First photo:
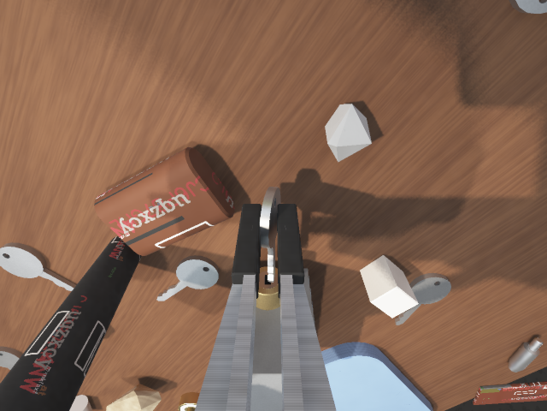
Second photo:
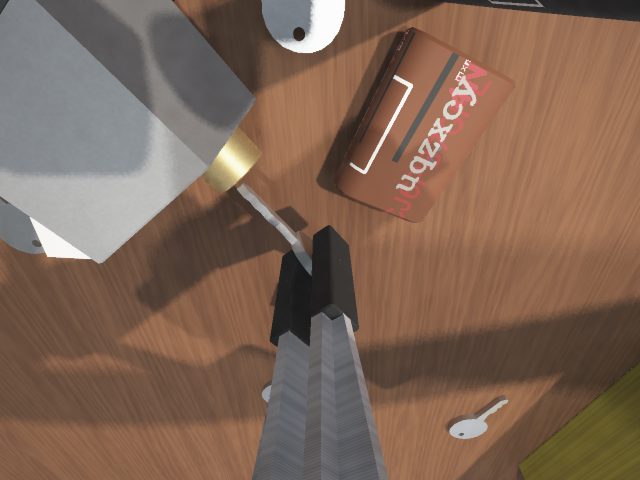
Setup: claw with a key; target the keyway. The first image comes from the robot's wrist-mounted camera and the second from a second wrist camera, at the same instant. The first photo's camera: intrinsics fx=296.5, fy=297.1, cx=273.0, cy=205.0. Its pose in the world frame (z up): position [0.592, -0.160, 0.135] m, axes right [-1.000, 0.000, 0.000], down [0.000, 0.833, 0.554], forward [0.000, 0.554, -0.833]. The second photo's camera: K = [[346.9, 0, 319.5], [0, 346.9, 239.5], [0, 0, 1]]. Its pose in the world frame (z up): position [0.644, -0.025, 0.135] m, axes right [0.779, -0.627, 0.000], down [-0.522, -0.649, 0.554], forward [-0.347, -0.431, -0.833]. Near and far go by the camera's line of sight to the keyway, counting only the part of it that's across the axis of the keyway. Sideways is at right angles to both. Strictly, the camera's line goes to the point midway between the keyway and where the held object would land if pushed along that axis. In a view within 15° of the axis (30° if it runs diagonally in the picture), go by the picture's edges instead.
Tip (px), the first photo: (271, 280)
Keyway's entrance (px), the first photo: (267, 279)
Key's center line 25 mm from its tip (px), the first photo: (271, 242)
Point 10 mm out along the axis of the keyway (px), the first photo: (267, 265)
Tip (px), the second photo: (240, 185)
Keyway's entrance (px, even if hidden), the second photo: (240, 172)
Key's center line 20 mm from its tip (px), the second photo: (281, 226)
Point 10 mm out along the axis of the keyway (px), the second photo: (261, 194)
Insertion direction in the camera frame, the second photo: [-0.63, -0.65, -0.43]
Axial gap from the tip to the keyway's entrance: 2.6 mm
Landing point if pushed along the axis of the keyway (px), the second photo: (234, 180)
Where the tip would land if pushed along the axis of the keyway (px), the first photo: (271, 284)
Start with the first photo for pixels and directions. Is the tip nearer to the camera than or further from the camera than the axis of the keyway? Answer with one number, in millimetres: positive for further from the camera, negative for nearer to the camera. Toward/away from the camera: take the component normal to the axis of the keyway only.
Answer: -3.1
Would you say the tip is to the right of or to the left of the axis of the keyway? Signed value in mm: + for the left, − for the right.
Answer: -1.8
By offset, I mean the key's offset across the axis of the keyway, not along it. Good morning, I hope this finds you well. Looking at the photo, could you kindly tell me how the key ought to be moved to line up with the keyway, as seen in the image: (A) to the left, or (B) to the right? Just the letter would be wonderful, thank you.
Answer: A
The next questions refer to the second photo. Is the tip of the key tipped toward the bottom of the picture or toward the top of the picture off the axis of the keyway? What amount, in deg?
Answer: 0.0°
